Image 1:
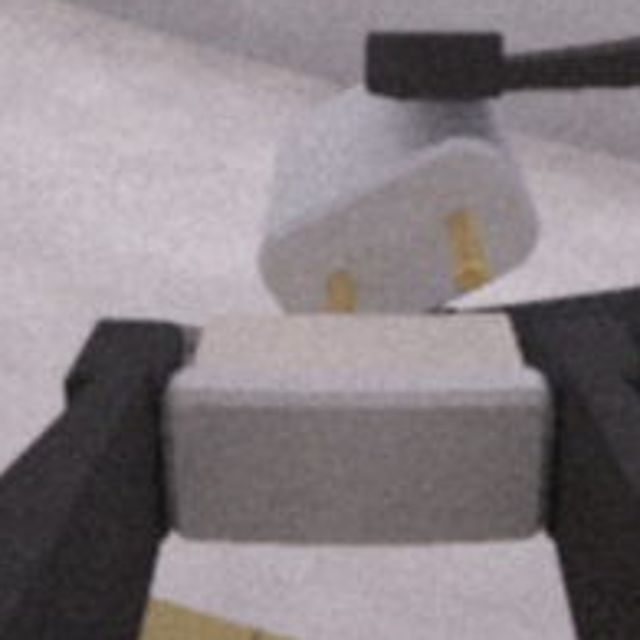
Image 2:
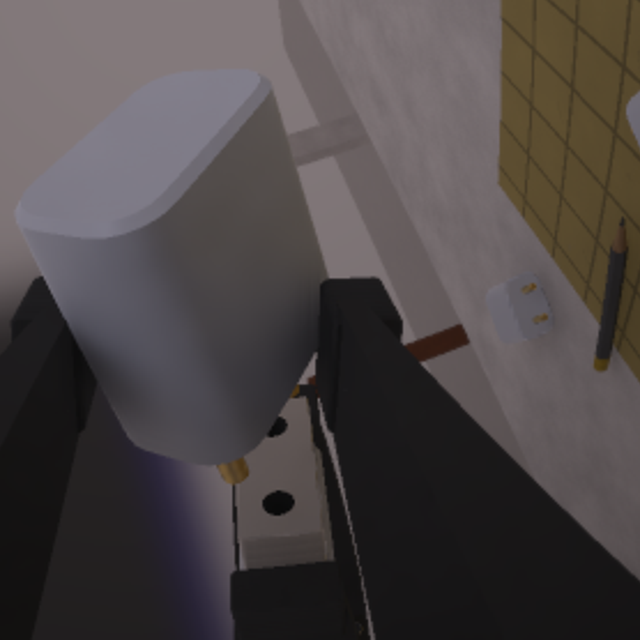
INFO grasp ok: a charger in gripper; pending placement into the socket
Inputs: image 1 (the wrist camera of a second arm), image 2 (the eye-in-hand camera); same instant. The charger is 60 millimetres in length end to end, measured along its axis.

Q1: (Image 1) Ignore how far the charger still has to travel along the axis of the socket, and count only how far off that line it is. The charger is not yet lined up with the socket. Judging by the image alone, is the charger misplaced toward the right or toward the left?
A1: Toward the right
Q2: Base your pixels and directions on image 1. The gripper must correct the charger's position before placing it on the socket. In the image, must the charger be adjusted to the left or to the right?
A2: To the left
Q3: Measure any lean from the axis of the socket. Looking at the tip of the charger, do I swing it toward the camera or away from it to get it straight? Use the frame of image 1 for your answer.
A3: Toward
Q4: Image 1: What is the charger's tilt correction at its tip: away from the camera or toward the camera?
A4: The tip needs 9° toward the camera.
